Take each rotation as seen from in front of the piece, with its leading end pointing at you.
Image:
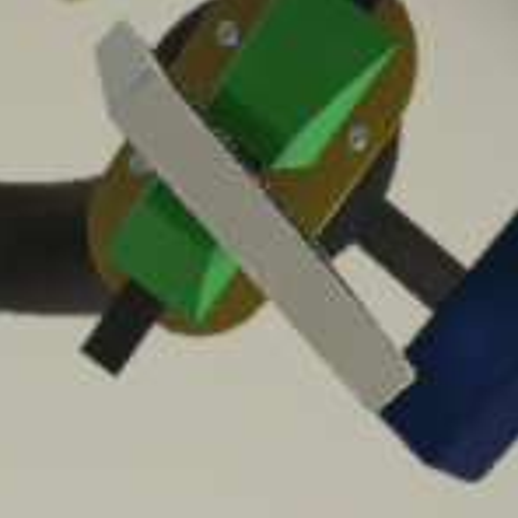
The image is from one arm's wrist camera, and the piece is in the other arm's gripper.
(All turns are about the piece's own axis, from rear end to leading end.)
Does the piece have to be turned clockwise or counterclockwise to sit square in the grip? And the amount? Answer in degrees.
12 degrees counterclockwise
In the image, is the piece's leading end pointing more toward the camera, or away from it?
Toward
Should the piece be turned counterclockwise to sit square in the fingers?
Yes
